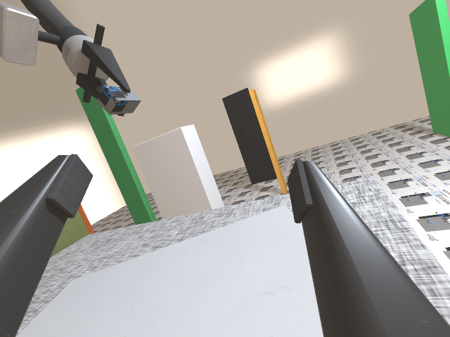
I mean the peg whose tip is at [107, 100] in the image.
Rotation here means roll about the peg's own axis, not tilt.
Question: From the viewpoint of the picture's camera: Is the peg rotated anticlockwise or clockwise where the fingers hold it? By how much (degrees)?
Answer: clockwise, 18°
